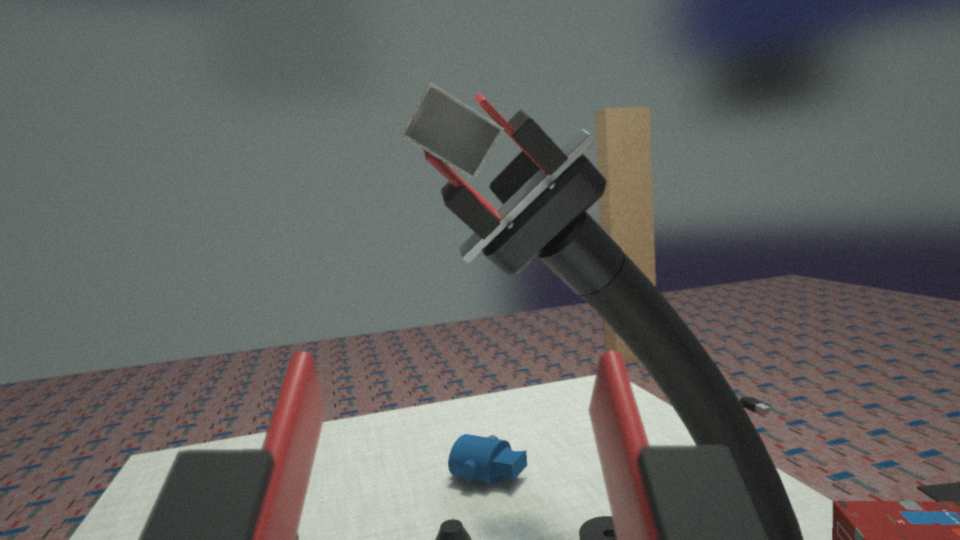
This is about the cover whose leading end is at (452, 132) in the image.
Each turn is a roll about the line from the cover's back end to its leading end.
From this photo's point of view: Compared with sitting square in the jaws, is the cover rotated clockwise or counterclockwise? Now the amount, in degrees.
14 degrees counterclockwise
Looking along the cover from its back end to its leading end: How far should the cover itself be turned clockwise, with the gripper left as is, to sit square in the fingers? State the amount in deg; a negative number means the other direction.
-14
